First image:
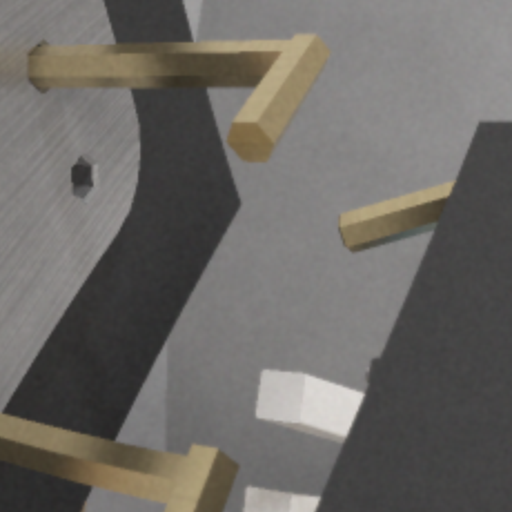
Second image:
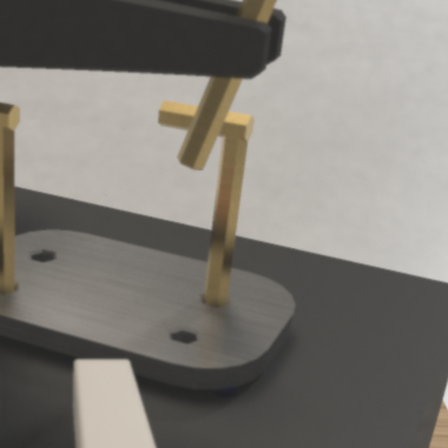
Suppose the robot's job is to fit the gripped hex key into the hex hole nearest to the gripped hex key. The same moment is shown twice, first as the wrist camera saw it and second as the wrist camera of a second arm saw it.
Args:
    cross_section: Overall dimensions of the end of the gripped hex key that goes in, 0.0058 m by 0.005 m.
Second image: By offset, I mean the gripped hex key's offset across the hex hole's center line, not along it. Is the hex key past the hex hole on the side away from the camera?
No
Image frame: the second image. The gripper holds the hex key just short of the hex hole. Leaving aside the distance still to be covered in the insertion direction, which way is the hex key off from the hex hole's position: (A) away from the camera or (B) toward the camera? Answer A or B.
B
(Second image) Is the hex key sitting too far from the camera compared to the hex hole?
No
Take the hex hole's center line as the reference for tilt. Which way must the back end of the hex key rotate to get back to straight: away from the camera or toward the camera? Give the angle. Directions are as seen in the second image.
Toward the camera, 6°
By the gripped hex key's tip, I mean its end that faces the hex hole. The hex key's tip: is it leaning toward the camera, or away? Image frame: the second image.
toward
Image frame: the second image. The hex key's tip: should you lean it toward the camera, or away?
away
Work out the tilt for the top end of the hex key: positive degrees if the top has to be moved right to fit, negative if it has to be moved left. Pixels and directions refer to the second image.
-17°
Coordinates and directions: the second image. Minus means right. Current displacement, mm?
2.6 mm
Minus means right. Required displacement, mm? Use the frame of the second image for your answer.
-2.6 mm
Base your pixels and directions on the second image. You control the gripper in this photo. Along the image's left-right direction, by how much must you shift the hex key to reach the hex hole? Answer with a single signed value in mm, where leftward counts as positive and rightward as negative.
-2.6 mm
